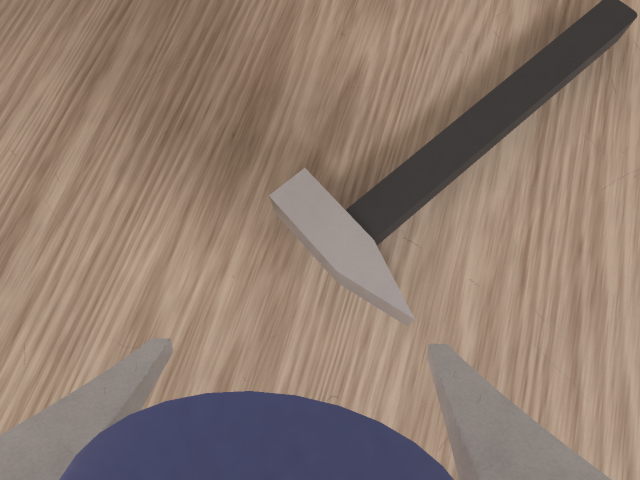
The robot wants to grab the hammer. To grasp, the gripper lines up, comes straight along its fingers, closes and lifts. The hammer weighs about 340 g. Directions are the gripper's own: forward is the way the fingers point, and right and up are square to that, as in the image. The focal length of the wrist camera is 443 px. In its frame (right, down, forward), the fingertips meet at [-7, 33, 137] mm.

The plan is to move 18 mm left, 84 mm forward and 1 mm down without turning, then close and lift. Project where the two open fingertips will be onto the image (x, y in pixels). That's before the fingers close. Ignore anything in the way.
[198, 245] and [359, 246]

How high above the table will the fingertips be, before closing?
17 mm

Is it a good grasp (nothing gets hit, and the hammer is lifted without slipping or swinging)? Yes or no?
No

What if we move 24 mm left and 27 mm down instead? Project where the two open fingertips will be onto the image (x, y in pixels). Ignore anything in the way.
[112, 411] and [347, 418]

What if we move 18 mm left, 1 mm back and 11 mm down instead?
[120, 374] and [366, 380]

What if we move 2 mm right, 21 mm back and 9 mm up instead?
[147, 361] and [452, 368]
